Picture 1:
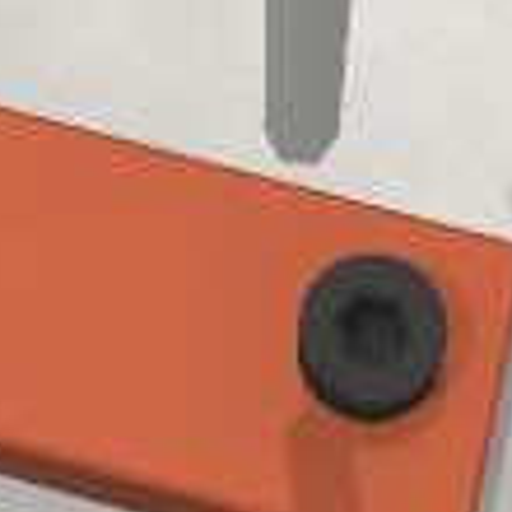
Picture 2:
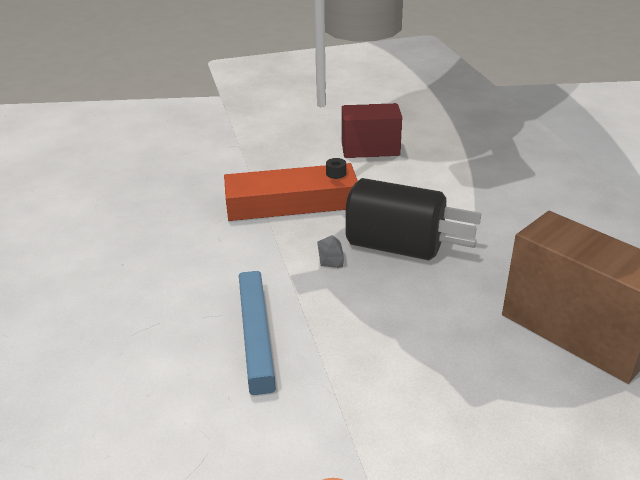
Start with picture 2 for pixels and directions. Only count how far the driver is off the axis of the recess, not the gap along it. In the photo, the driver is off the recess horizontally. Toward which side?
The left side
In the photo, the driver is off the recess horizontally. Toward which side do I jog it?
The right side
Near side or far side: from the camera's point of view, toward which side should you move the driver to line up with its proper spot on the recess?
Near side
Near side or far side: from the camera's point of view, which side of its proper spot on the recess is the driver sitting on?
Far side
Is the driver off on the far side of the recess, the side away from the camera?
Yes
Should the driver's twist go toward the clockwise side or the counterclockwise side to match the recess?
clockwise
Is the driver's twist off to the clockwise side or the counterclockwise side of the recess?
counterclockwise
